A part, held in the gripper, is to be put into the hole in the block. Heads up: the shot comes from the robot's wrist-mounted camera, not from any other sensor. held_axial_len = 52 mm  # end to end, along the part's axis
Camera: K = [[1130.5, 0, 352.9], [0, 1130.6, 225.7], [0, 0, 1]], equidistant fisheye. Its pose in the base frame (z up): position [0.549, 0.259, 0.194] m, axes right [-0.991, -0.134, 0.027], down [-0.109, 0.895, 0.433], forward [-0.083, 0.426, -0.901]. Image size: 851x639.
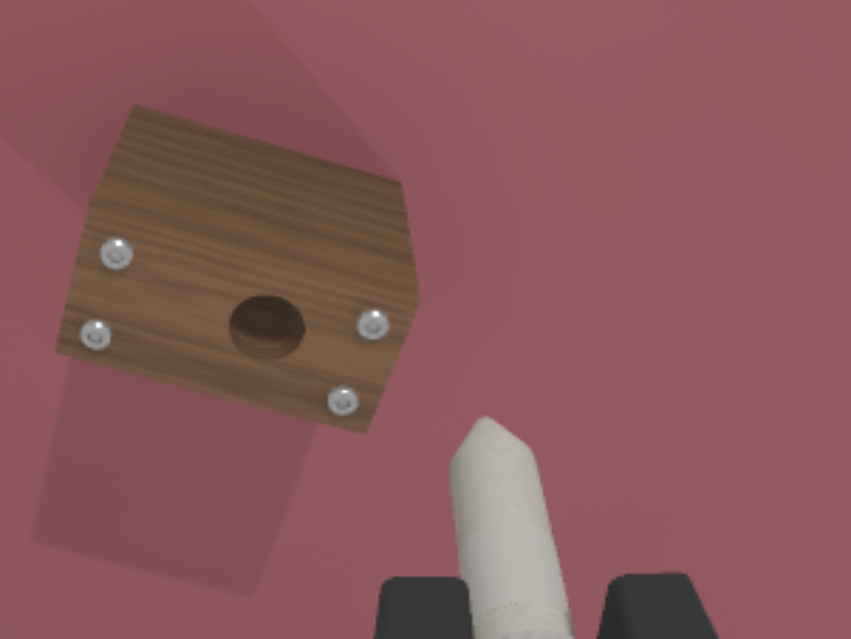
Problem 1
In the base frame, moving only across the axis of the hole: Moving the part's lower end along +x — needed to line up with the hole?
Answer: yes
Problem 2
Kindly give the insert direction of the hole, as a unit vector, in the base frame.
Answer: [0.00, 0.00, -1.00]
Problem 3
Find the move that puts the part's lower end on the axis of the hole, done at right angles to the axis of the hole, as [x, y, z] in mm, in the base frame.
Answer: [28.0, 5.4, 0.0]
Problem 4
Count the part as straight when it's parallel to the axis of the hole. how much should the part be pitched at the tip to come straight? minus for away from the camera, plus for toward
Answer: +2°
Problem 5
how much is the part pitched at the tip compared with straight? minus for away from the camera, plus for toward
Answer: -2°
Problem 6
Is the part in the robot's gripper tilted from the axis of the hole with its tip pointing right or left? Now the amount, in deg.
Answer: 2 degrees right
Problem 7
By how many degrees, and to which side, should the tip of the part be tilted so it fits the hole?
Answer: 2° to the left
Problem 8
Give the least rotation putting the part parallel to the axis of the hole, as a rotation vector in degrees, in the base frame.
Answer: [-1, -2, 0]
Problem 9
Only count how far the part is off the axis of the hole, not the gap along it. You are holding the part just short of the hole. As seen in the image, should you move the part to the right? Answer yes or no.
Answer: No
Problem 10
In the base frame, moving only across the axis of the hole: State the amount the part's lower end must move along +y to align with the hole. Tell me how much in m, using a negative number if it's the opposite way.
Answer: +0.0054
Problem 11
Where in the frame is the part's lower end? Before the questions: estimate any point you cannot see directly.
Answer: (485, 425)
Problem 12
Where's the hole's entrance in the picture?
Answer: (266, 328)
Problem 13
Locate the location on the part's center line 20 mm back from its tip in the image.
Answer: (502, 526)
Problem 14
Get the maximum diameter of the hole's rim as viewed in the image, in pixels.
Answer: 76
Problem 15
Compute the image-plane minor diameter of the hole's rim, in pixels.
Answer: 65
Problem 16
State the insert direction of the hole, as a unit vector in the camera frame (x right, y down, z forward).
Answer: [-0.03, -0.43, 0.90]
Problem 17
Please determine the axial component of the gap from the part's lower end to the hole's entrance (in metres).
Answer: 0.0274
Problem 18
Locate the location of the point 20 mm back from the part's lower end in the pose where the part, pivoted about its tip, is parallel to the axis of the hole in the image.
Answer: (507, 529)
